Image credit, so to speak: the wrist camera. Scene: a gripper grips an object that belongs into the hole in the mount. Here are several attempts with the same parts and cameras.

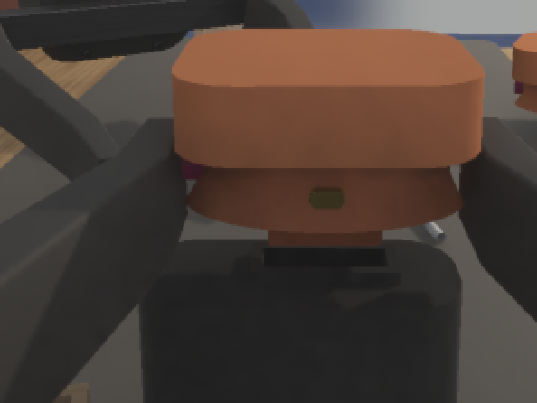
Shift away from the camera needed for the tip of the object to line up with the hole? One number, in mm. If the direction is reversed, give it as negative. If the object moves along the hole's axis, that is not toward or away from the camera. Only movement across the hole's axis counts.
0

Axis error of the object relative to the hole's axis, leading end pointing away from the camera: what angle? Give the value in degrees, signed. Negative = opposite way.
0
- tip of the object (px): [324, 240]
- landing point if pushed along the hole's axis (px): [324, 256]

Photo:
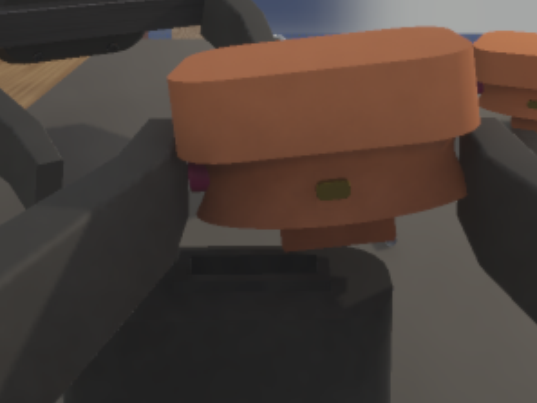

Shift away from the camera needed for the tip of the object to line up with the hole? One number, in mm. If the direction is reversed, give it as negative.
-4

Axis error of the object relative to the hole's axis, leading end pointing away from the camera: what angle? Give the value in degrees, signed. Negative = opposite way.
-6
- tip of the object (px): [339, 241]
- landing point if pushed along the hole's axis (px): [339, 254]

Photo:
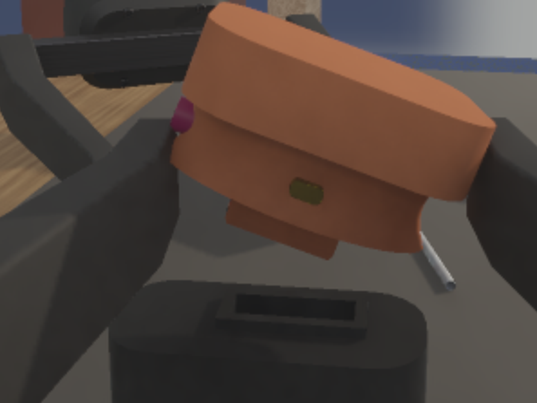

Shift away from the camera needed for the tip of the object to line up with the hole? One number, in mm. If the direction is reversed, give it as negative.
0

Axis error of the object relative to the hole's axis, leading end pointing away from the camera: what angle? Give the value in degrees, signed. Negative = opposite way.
-3
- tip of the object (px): [277, 237]
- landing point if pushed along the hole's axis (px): [277, 306]
